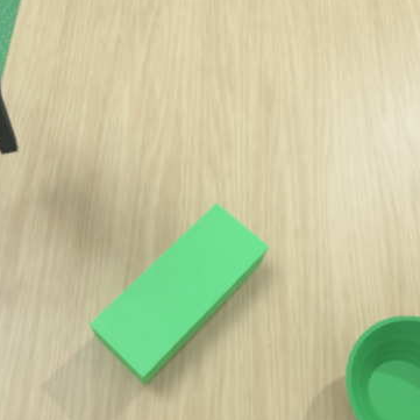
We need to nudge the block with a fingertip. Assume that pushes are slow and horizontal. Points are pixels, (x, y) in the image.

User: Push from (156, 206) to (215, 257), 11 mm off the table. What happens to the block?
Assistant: It slides, and turns clockwise by about 20° (seen from above).
